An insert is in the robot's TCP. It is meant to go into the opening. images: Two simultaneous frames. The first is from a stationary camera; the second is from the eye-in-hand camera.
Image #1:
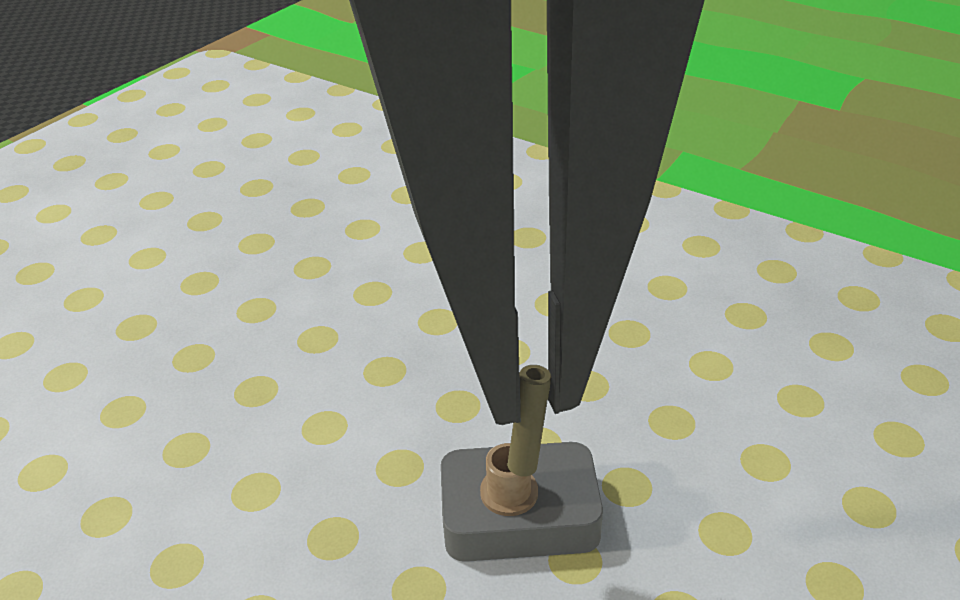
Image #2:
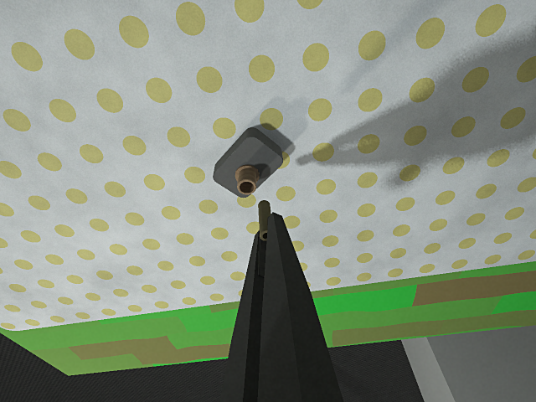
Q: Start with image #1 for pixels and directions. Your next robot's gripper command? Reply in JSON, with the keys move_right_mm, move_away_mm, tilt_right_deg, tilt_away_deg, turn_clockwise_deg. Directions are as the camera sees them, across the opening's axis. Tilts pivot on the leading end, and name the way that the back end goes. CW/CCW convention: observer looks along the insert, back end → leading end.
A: {"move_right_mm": -3.8, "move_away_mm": 12.1, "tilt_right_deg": -6, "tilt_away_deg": -4, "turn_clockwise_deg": 0}

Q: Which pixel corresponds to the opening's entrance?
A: (508,459)

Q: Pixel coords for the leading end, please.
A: (522,465)

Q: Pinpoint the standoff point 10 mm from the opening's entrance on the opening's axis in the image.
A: (507,434)

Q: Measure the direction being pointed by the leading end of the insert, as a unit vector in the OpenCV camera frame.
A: [-0.08, 0.82, 0.57]

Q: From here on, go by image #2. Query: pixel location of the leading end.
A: (264,205)

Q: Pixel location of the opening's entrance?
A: (246,187)

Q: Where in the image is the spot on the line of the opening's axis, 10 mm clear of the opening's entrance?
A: (246,197)

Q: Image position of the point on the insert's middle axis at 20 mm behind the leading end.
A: (265,223)

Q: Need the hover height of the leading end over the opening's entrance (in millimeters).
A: 11

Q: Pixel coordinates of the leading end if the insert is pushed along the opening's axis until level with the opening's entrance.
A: (263,194)

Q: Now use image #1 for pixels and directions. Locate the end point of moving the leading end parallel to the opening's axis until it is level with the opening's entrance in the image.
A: (522,493)

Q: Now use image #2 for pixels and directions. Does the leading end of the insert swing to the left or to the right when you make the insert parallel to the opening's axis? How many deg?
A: 1 deg right
